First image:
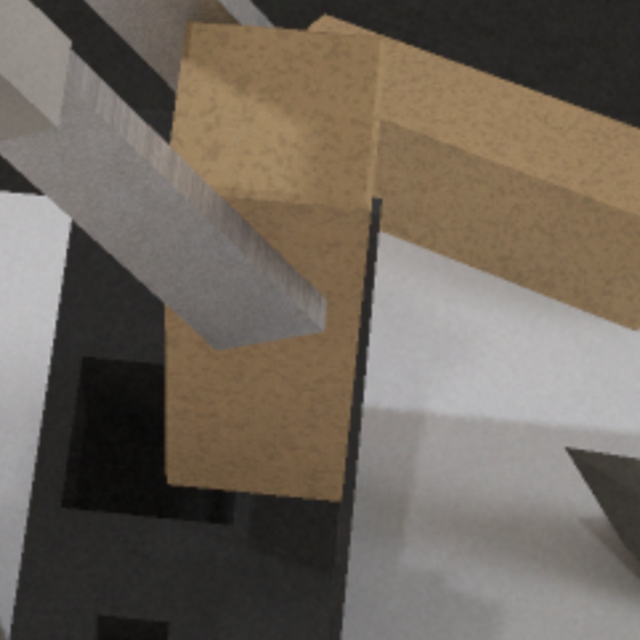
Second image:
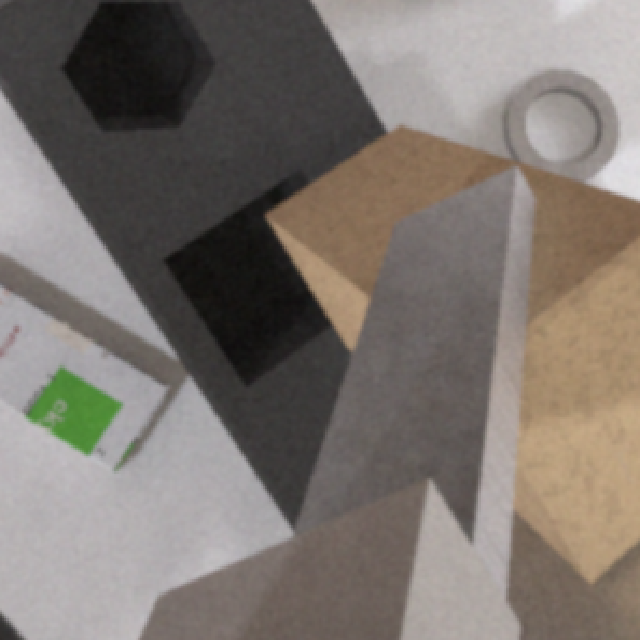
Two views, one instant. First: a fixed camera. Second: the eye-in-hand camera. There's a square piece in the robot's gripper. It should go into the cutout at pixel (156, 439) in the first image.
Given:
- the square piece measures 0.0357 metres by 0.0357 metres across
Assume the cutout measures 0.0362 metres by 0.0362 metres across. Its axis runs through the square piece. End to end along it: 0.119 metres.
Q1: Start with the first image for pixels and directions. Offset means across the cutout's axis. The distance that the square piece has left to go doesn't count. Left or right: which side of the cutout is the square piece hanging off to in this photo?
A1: right

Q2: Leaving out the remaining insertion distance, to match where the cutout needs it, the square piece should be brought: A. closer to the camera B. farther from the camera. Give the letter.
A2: B

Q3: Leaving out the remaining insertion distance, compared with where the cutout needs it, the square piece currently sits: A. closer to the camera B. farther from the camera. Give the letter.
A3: A
